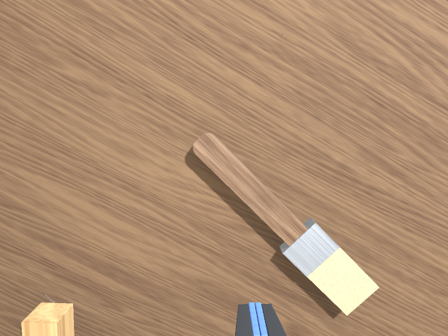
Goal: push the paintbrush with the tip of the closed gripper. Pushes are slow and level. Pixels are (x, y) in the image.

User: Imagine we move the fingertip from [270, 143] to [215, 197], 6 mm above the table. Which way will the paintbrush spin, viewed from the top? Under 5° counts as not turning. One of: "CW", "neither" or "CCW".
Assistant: CCW
